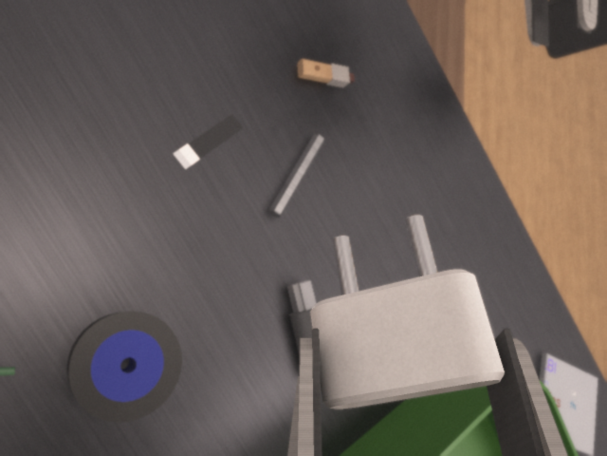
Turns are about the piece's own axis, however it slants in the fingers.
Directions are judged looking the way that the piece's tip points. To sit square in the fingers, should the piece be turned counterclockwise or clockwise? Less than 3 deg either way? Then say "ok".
Clockwise

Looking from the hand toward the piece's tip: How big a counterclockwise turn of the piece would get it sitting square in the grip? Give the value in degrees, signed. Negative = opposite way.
-21.6
